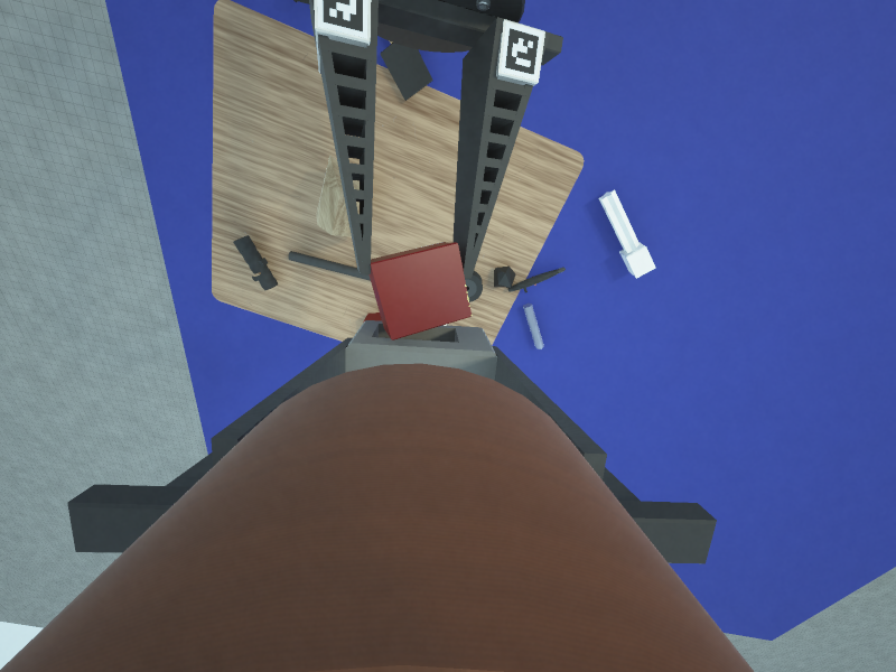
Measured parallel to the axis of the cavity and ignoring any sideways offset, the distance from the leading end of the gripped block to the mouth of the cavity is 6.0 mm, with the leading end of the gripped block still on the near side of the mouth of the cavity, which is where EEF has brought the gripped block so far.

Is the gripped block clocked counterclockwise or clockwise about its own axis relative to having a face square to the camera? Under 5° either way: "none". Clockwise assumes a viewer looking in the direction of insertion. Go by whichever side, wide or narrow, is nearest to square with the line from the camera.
Counterclockwise
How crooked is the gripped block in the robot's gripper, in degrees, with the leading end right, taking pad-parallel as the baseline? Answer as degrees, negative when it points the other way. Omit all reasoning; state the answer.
16
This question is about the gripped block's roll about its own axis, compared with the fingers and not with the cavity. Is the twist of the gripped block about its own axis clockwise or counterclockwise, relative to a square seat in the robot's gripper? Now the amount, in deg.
Counterclockwise, 1°
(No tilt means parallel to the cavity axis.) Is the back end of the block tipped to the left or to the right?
left
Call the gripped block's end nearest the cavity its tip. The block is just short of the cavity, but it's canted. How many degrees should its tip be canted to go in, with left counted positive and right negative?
+16°
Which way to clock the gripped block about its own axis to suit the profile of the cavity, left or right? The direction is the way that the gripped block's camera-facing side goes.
Left
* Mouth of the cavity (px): (416, 332)
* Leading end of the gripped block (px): (426, 323)
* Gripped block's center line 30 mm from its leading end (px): (412, 262)
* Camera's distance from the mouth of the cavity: 17.5 cm
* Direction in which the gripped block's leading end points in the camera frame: [0.20, 0.92, 0.32]
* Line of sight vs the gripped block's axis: 74°
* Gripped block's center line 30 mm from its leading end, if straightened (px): (430, 260)
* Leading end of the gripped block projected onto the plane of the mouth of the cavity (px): (426, 335)
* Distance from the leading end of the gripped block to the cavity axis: 6.0 mm
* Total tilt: 16°
